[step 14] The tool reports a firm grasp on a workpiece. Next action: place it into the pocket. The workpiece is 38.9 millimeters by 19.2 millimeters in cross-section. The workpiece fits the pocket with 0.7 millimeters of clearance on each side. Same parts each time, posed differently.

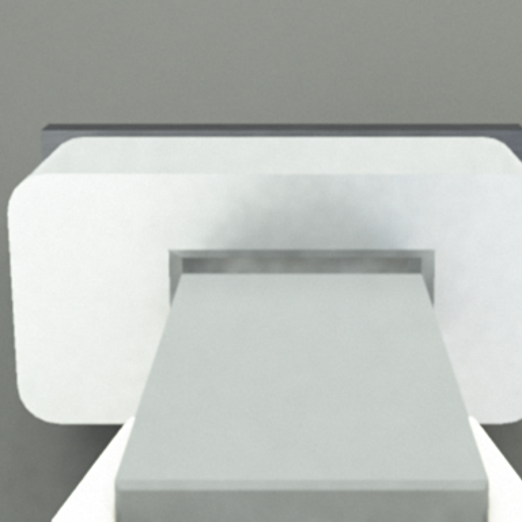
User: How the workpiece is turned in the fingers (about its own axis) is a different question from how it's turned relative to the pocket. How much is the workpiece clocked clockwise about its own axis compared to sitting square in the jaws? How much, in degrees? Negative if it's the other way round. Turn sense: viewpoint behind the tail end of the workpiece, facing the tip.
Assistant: 0
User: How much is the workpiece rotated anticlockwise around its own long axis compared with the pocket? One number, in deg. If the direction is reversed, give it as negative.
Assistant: 0
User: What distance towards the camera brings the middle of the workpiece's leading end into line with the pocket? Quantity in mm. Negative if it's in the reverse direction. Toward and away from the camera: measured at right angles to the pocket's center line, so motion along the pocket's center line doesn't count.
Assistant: 0.0
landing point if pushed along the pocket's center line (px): (301, 319)

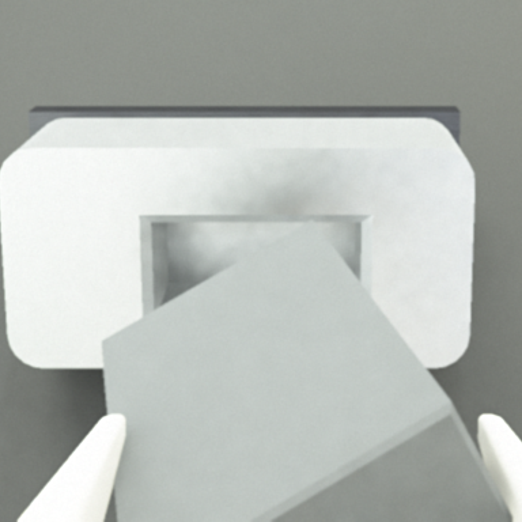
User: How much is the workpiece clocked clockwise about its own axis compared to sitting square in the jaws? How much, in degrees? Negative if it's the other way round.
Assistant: -28
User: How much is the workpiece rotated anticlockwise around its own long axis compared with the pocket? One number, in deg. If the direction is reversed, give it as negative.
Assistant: +28
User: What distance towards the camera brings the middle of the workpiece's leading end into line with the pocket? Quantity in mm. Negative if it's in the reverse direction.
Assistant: -2.0
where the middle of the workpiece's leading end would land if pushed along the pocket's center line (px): (244, 265)

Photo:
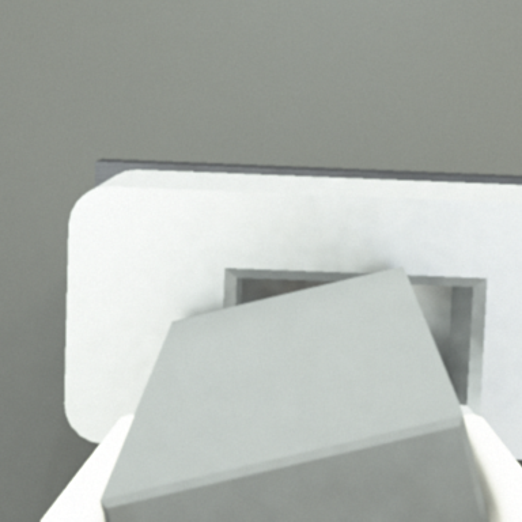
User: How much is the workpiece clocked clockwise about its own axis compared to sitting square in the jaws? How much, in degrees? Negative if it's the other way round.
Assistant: -14
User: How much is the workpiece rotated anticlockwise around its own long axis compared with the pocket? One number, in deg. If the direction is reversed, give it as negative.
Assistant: +16
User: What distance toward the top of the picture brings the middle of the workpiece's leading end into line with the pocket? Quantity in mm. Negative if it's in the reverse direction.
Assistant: -0.6
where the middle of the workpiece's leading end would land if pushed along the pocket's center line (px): (301, 341)

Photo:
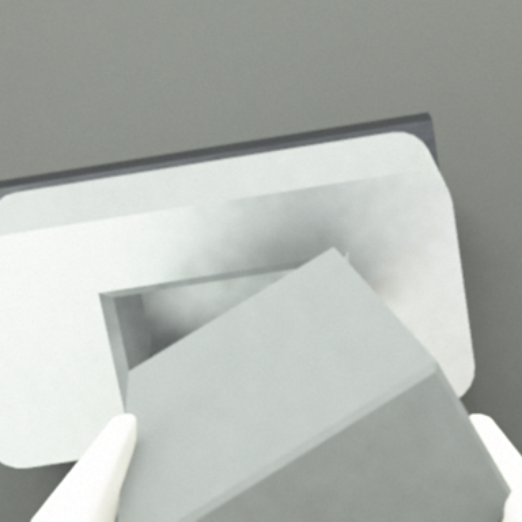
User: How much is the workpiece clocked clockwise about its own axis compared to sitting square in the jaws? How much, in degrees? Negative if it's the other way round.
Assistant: -30
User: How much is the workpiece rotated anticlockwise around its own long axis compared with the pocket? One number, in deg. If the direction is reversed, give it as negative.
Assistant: +21
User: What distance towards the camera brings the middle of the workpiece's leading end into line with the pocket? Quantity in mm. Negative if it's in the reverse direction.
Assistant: -3.1
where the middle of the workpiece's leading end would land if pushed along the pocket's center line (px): (263, 324)

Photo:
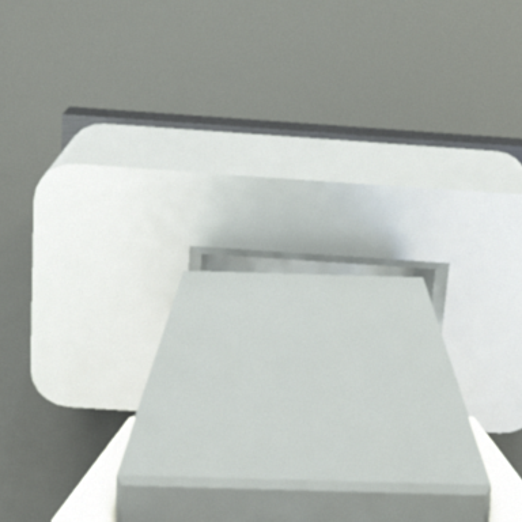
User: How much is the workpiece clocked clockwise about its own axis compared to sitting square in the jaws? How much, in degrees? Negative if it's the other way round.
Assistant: +2
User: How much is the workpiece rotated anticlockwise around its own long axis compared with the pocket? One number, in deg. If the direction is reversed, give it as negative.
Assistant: +3
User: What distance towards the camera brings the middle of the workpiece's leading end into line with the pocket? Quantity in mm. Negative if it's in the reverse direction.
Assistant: -2.4
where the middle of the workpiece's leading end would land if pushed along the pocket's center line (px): (300, 309)
